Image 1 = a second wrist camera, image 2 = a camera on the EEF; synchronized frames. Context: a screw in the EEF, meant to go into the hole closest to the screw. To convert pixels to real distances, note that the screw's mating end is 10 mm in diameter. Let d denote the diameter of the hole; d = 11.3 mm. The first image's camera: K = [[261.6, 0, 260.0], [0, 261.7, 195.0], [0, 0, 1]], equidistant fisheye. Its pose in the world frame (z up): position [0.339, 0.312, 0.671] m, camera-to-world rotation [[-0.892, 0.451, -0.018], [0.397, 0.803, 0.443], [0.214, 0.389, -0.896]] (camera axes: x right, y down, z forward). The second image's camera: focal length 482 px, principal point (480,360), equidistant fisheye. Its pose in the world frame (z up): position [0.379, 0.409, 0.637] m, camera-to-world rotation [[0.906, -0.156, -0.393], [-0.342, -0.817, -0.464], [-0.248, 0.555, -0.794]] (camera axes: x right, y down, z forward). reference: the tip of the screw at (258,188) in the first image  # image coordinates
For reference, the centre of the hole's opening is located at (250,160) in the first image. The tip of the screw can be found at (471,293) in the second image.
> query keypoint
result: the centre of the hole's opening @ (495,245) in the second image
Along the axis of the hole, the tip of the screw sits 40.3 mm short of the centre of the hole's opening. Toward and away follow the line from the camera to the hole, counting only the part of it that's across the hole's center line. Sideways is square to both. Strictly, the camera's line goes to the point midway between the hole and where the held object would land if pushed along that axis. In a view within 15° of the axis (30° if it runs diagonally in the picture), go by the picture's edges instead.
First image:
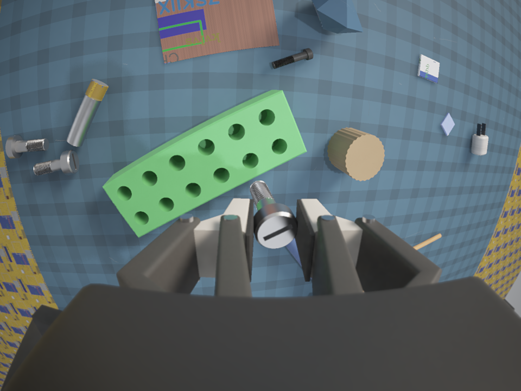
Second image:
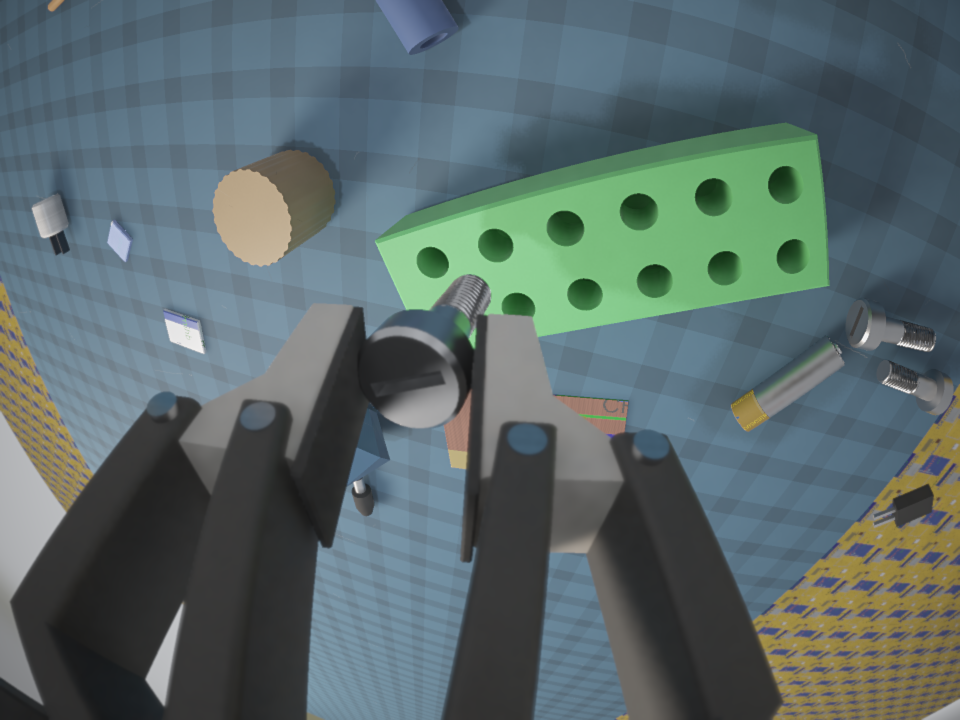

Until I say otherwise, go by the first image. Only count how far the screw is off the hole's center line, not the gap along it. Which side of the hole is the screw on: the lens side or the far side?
the far side

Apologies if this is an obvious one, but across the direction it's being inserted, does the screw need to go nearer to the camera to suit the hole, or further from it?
nearer

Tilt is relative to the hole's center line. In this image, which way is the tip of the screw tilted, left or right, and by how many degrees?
Right, 3.1 degrees

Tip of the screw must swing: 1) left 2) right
1

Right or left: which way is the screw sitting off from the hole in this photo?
left

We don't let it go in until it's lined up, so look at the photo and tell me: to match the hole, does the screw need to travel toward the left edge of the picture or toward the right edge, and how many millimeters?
Toward the right edge, 5 mm

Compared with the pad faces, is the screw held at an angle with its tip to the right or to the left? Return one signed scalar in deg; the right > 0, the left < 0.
-12.3

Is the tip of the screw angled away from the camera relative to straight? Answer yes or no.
no
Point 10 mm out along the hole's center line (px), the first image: (253,164)
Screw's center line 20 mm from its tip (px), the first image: (266,207)
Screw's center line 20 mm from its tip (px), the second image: (445,330)
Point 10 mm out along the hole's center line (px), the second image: (487,257)
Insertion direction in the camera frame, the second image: [0.25, -0.55, 0.79]
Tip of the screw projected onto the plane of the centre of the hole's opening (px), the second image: (506,234)
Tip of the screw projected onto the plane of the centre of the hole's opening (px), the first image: (246,166)
